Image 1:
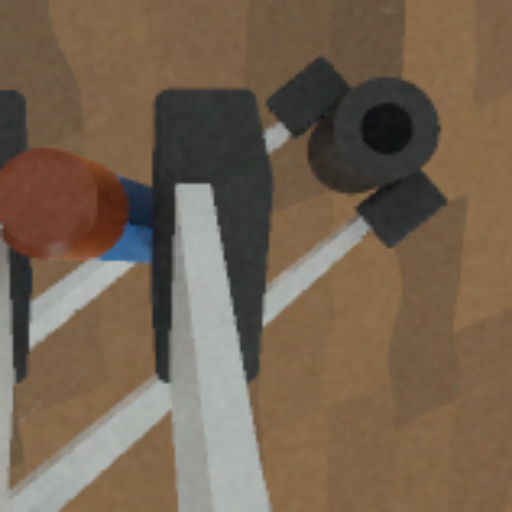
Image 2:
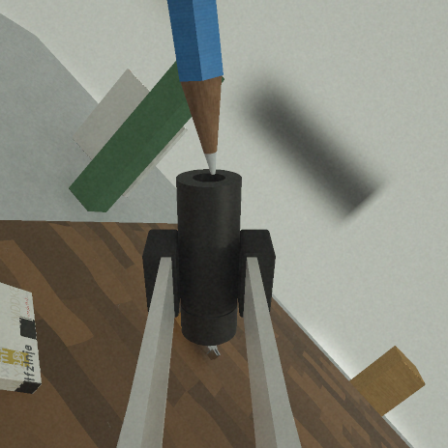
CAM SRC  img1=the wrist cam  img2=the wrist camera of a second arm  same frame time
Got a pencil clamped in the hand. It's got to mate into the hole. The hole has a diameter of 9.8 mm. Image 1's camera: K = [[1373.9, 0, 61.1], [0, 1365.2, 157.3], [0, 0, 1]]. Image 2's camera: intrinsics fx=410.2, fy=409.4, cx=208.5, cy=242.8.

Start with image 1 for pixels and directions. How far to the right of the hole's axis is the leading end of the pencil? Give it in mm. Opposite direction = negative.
-25.6
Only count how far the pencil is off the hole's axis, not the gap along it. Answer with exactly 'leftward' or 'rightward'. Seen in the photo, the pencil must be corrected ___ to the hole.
rightward
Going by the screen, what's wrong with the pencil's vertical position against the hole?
It's low
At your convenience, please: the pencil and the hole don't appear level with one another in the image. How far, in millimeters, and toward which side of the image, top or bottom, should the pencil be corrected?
Toward the top, 22.0 mm
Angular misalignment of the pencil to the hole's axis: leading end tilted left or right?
Right
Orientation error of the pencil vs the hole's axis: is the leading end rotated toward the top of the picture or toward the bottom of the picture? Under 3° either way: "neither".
neither
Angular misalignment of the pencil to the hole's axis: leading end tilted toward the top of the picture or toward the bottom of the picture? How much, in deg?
1° down
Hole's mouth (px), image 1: x=386, y=128
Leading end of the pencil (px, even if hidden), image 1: x=253, y=244
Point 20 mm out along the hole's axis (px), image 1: x=404, y=117
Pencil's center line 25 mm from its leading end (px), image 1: x=234, y=241
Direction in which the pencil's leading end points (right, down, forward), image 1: [0.26, 0.09, 0.96]
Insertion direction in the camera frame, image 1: [0.09, 0.07, 0.99]
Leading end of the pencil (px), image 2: x=213, y=173
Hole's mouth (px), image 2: x=209, y=177
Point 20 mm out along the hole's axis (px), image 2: x=209, y=107
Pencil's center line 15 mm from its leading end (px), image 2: x=204, y=101
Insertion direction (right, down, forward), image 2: [0.00, 0.91, 0.42]
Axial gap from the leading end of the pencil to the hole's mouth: 10.4 mm
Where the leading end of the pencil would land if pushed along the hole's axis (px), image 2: x=212, y=219
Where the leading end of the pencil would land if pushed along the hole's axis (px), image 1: x=250, y=245
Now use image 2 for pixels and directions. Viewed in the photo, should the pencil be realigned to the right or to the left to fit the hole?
Left
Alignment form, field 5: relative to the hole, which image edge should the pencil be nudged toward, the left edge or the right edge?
Left edge
